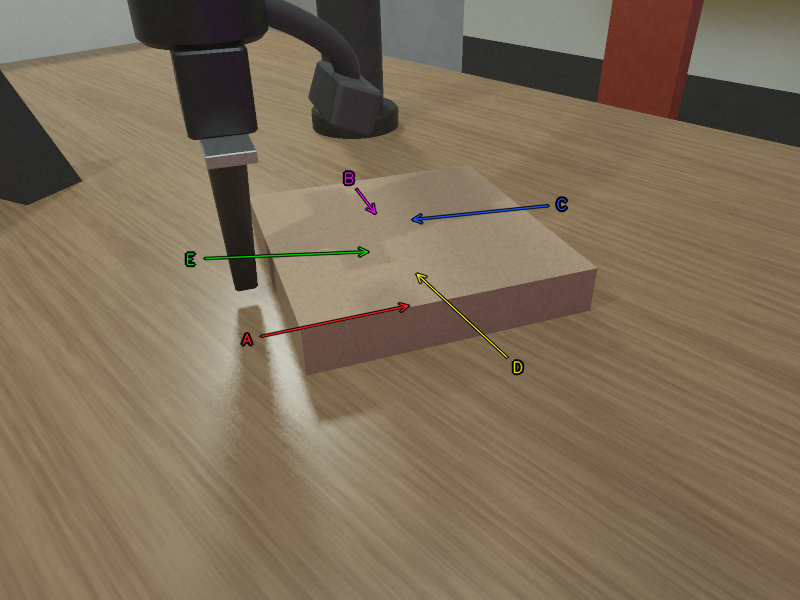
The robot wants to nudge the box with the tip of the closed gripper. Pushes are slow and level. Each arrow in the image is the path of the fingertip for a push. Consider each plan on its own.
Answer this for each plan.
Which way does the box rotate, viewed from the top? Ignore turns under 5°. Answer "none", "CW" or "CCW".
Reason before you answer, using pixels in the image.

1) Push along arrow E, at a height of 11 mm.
Center of mass: (403, 248)
Path: (204, 258) to (367, 251)
Looking along the push, its line passes 3 mm left of the center of mass.
That leaves almost no lever to turn it.
Answer: none

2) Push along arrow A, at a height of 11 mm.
Center of mass: (403, 248)
Path: (261, 336) to (407, 305)
Looking along the push, its line passes 58 mm right of the center of mass.
Pushing on the right turns it counterclockwise.
Answer: CCW

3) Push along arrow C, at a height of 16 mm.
Center of mass: (403, 248)
Path: (547, 205) to (413, 219)
Looking along the push, its line passes 37 mm right of the center of mass.
Pushing on the right turns it counterclockwise.
Answer: CCW
